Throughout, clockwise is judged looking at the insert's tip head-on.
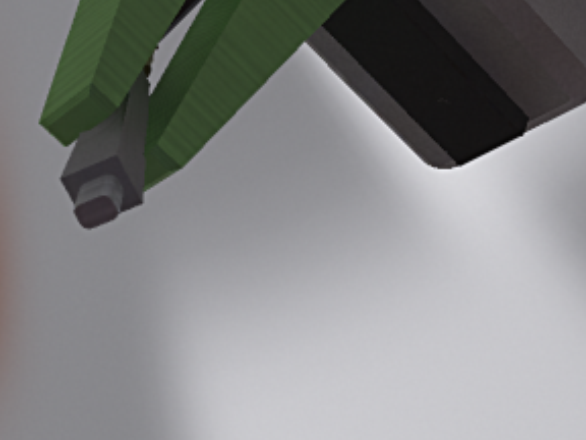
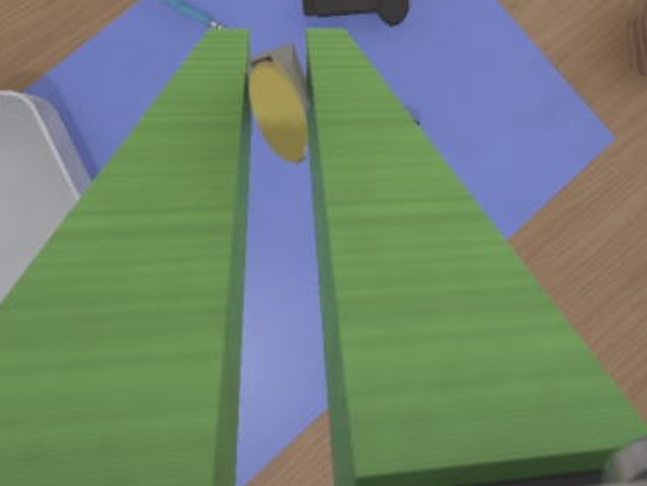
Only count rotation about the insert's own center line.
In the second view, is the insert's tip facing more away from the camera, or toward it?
Away

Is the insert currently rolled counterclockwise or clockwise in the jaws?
Clockwise
